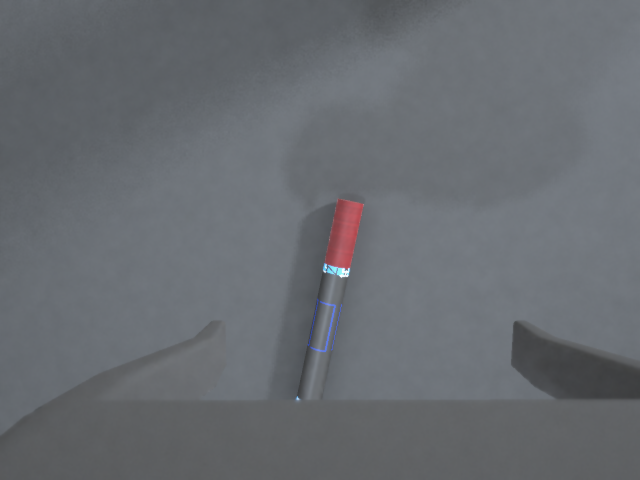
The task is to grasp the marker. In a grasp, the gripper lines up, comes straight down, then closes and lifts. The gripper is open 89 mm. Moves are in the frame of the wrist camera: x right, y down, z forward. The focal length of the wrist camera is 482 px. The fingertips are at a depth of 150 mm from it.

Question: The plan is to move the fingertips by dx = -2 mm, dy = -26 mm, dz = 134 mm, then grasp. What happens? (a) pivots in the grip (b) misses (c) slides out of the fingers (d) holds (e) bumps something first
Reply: b
